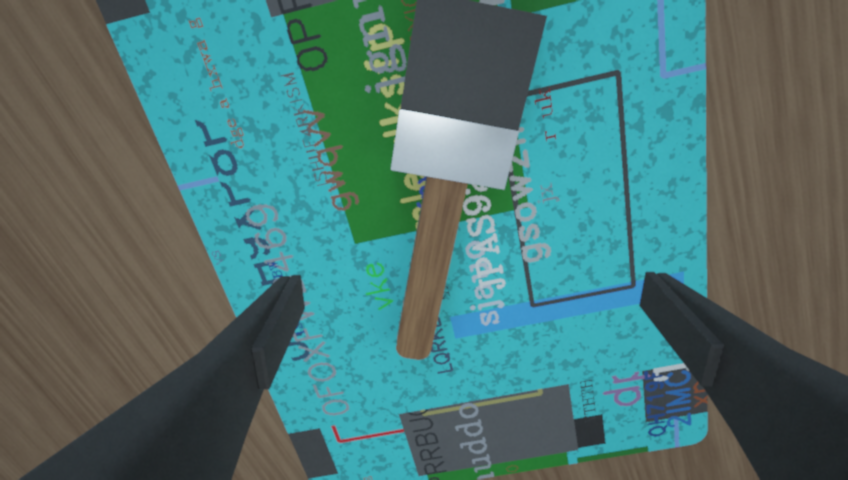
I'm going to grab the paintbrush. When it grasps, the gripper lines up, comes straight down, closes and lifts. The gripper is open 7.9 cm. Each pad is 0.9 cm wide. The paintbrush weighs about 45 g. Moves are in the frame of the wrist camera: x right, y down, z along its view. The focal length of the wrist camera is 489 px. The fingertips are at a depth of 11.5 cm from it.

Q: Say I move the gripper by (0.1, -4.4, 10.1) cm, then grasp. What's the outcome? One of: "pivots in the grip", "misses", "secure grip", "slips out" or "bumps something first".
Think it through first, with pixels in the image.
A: Open fingertips: (361, 167) and (540, 165)
Their height above the table: 0.9 cm
Way in: clear.
The fingers overlap it by 0.4 cm from their tips.
Width at the pads: 5.1 cm
Once gripped, the pads press on it about 5° from head-on.
Weight: about 45 g
Center of mass: (449, 166), 0.1 cm horizontally from the middle of where it's gripped
The pads can hold that.
Answer: secure grip

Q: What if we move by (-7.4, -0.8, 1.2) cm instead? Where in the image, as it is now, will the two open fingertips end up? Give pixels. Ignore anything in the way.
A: (29, 255) and (333, 253)

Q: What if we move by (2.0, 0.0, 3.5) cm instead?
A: (395, 279) and (654, 277)
